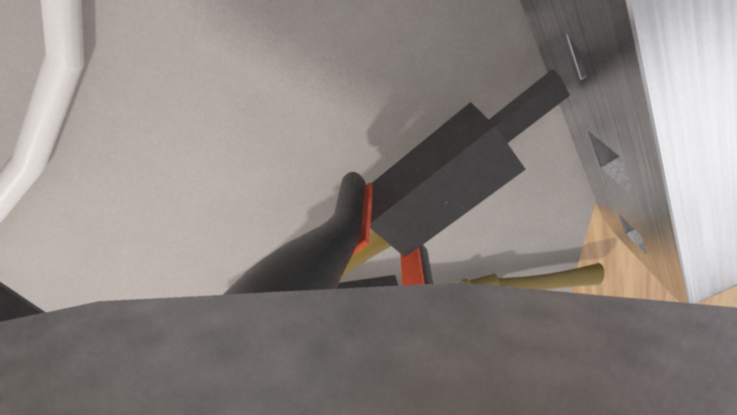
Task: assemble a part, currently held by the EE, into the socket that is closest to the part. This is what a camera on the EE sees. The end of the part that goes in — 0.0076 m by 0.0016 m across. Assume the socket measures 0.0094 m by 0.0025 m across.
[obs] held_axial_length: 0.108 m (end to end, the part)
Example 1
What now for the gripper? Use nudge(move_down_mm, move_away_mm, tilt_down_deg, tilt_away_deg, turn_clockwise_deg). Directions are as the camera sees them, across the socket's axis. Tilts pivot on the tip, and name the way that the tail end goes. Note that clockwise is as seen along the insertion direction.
nudge(-2.2, -8.7, -6, -1, 2)

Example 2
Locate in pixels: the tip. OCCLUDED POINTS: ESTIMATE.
[563, 84]

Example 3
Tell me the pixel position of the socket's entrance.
[577, 60]

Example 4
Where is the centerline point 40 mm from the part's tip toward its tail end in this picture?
[399, 211]

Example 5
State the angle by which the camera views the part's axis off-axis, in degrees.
76.2°

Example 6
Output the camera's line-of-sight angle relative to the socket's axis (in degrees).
72.2°

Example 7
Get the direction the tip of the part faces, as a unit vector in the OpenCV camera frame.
[0.75, -0.60, -0.27]

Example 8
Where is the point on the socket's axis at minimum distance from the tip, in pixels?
[569, 65]

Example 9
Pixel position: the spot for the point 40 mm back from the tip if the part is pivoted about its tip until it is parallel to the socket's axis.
[387, 196]

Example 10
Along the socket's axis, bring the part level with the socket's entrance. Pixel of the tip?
[570, 79]
